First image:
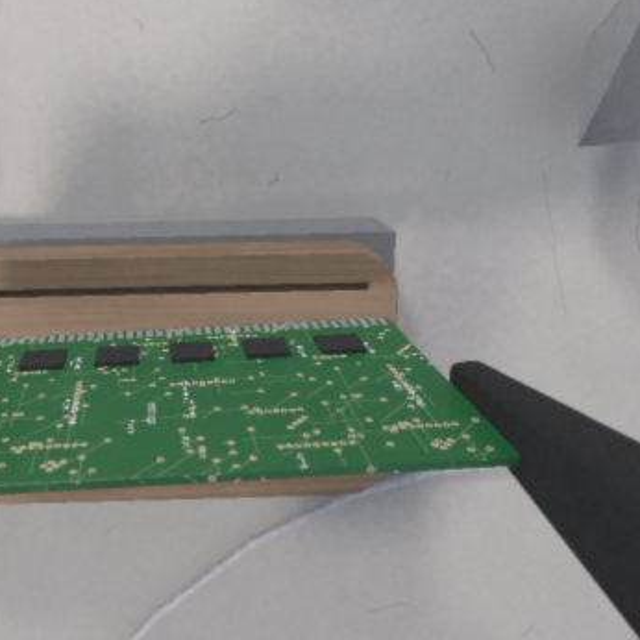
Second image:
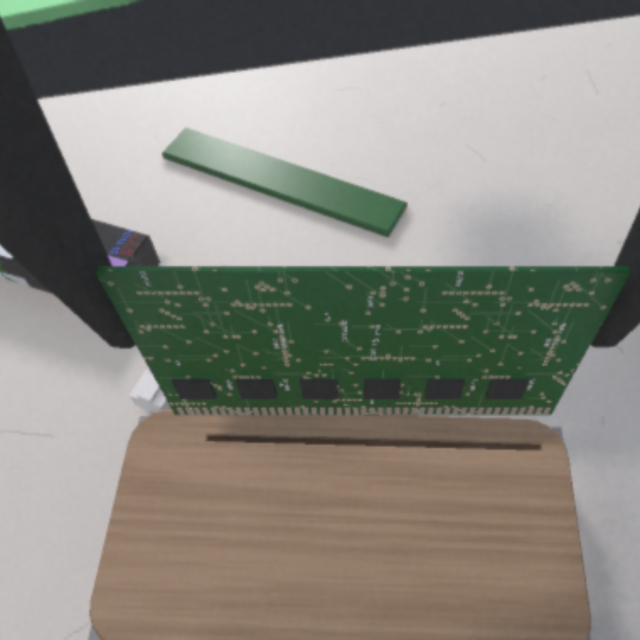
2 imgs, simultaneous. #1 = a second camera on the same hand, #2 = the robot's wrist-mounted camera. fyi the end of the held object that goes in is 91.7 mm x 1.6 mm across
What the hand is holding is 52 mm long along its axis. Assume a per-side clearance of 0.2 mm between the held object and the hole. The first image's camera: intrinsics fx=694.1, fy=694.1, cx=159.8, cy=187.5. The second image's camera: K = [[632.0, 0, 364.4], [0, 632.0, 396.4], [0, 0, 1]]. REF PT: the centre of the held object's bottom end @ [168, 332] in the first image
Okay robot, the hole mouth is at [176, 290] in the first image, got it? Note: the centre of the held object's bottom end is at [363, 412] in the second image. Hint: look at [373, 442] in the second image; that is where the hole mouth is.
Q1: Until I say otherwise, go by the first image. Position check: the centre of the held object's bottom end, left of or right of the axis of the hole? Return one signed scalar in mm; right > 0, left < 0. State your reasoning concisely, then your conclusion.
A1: Leading end at [168, 332], hole at [176, 290]
Gap along the axis ≈ 20.9 mm
Pushed straight in, it lands at [165, 299]
Its miss has a component of 12.4 px left
Scale that way ≈ 4.21 px/mm
Offset = 12.4 / 4.21 = 2.9 mm
Final answer: -2.9
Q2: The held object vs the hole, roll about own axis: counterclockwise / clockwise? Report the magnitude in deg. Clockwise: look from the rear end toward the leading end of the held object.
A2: 2° counterclockwise
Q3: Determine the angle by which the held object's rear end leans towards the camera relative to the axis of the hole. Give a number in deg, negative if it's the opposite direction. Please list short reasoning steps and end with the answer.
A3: Leading end at [168, 332]
50 mm back along its center line: [179, 469]
If it were straight, that would be at [179, 469]
The difference has a component of 0.0 px towards the camera
At about 6.67 px/mm, that's 0.0 / 6.67 = 0.0 mm
Its rear end leans asin(0.0 / 50) = 0° that way
Final answer: 0
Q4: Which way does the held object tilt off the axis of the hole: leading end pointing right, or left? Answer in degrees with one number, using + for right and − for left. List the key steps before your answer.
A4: Leading end at [168, 332]
50 mm back along its center line: [179, 469]
If it were straight, that would be at [179, 469]
The difference has a component of 0.0 px left
At about 7.29 px/mm, that's 0.0 / 7.29 = 0.0 mm
Its rear end leans asin(0.0 / 50) = 0° that way
Final answer: 0
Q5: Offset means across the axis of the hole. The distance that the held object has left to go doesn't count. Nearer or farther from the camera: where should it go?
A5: nearer
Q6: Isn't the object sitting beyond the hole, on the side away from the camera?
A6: Yes
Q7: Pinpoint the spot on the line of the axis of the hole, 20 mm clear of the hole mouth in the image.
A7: [181, 321]
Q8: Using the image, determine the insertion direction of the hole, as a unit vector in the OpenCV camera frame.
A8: [-0.02, -0.17, 0.98]
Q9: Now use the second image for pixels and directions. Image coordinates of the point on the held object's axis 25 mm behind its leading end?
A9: [363, 356]
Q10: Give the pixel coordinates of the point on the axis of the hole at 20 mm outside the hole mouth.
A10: [374, 407]
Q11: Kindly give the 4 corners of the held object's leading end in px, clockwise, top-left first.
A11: [185, 409], [541, 409], [542, 415], [184, 415]
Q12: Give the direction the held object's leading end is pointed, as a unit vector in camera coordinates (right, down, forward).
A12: [0.00, 0.49, 0.87]
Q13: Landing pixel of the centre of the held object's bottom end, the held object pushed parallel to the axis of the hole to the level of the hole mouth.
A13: [363, 448]
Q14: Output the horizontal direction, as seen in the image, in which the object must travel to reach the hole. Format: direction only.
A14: right
